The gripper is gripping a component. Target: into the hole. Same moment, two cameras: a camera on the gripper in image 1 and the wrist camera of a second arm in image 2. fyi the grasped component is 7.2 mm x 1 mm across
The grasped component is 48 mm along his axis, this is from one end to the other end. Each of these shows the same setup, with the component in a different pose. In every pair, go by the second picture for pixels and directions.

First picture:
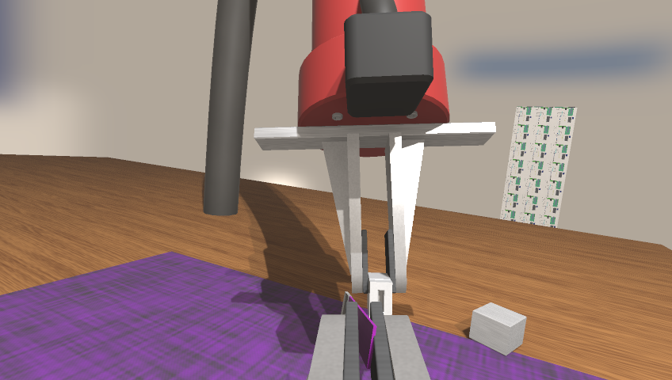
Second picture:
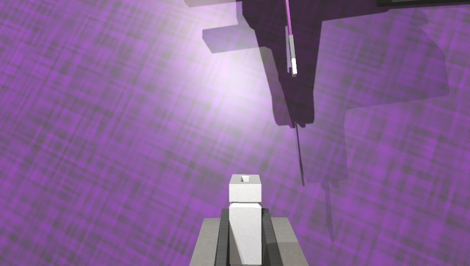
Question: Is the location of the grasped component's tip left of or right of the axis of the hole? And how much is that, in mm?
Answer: Right, 14 mm
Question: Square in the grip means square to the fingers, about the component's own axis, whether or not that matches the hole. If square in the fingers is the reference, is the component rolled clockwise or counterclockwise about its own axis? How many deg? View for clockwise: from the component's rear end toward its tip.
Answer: Clockwise, 11°
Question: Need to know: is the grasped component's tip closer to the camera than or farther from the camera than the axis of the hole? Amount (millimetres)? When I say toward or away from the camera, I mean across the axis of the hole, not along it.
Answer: Closer, 5 mm
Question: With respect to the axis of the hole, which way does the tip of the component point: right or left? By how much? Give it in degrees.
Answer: Right, 7°
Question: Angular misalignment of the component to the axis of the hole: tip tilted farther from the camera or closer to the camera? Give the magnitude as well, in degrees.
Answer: Farther, 6°
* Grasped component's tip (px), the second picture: (294, 75)
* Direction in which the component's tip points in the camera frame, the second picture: [0.13, 0.99, 0.10]
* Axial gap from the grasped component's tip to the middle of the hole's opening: 30 mm

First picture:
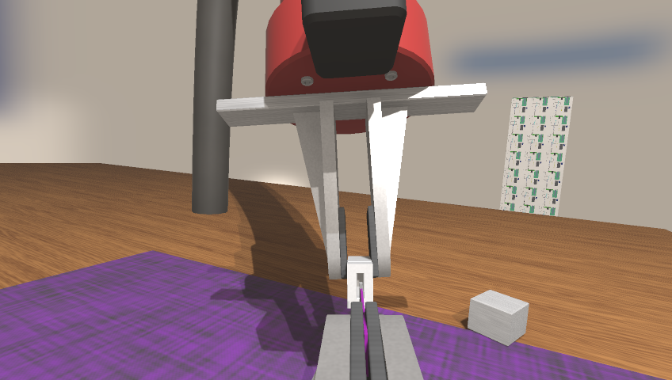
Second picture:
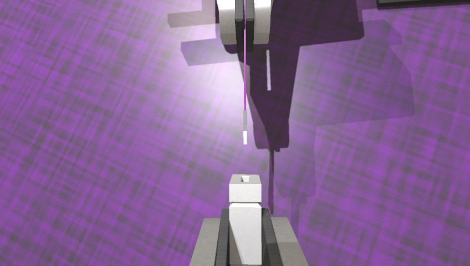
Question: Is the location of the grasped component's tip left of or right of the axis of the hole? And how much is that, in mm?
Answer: 0 mm
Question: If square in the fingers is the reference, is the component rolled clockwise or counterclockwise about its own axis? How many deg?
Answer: 0°
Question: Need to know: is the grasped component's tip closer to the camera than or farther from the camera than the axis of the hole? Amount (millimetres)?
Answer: 0 mm
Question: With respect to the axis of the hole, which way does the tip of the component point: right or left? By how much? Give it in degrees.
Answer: 0°
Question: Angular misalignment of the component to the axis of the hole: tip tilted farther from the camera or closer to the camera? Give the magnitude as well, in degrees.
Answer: 0°
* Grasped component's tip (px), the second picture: (245, 143)
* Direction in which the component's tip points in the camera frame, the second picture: [0.00, 1.00, 0.01]
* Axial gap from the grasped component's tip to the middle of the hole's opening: 11 mm

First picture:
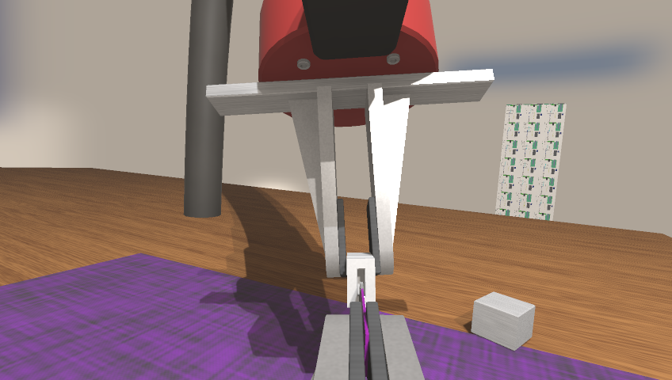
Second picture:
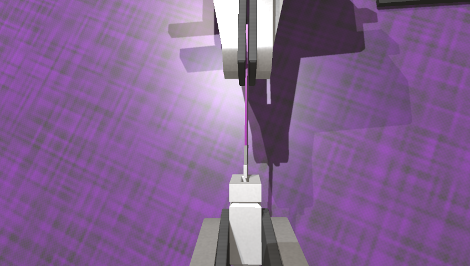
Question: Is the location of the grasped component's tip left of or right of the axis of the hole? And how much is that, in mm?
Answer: 0 mm
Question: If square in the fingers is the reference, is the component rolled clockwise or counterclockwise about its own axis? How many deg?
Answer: Clockwise, 3°
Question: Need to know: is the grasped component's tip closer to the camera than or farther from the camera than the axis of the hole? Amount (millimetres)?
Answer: Farther, 3 mm
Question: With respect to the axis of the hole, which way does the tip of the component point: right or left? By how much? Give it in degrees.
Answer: Left, 1°
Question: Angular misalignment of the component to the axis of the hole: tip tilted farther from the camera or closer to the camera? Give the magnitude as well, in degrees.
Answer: Closer, 1°
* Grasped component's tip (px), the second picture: (245, 176)
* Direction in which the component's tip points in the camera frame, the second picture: [-0.01, 1.00, -0.01]
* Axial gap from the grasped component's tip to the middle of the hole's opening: 0 mm

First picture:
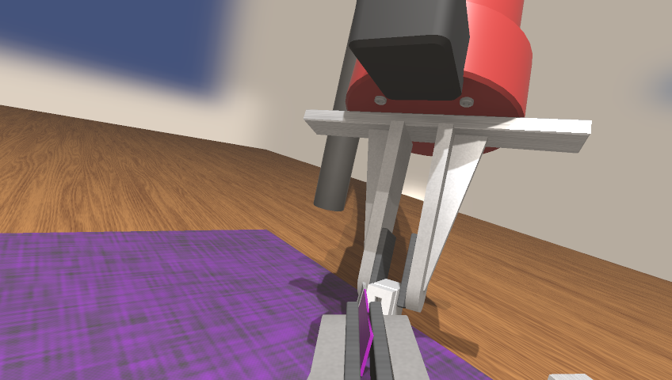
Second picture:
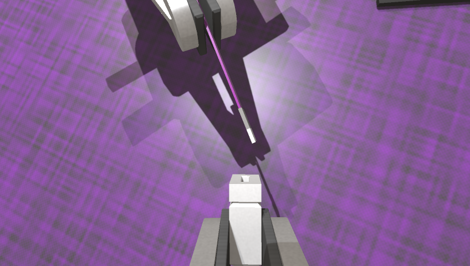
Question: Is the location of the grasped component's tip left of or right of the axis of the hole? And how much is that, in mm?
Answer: Right, 3 mm
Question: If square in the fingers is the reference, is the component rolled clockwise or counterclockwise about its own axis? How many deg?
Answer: Clockwise, 17°
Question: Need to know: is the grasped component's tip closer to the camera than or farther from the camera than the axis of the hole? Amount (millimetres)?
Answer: Closer, 7 mm
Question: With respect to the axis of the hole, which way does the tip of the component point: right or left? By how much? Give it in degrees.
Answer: Right, 22°
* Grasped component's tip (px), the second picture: (254, 141)
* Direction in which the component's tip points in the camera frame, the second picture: [0.38, 0.93, -0.01]
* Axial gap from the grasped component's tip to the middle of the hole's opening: 12 mm
